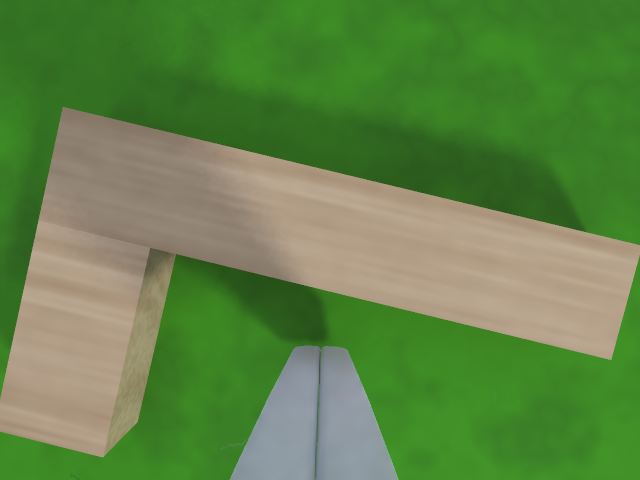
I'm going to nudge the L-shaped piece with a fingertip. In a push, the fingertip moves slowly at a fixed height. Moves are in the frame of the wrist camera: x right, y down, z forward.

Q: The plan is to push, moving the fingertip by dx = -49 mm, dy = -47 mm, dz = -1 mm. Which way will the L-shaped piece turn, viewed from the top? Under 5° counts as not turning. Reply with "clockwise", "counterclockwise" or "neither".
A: clockwise
